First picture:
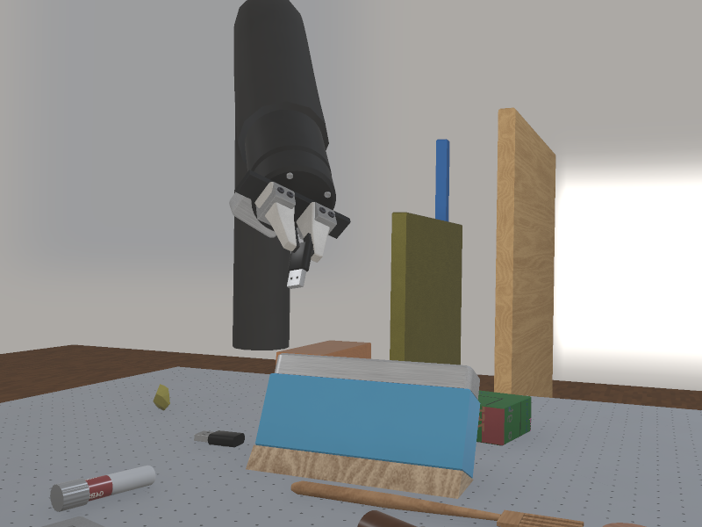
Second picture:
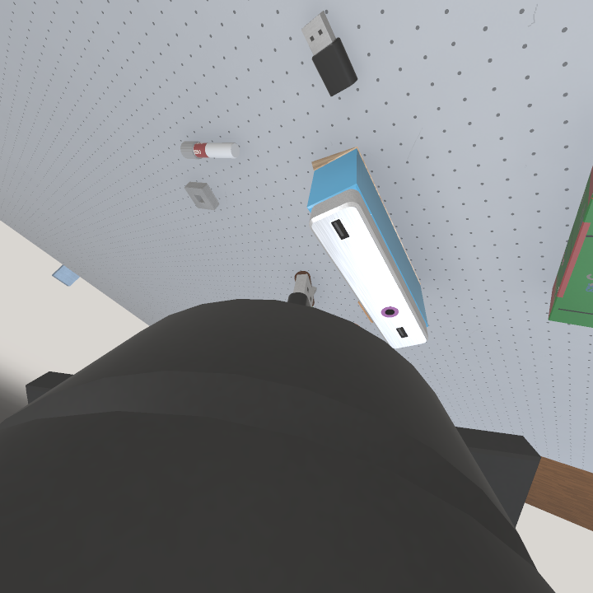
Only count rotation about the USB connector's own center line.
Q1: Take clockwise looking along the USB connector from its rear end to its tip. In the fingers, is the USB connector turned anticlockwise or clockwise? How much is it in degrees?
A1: Anticlockwise, 16 deg
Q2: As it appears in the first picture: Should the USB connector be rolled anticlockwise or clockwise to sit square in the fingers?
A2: Anticlockwise
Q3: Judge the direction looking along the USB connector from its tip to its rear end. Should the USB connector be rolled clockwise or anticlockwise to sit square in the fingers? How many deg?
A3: Anticlockwise, 16 deg
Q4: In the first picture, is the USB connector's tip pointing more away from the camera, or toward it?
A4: Toward
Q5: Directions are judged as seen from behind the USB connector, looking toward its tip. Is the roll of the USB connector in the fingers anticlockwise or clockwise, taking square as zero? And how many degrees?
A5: Anticlockwise, 16 deg
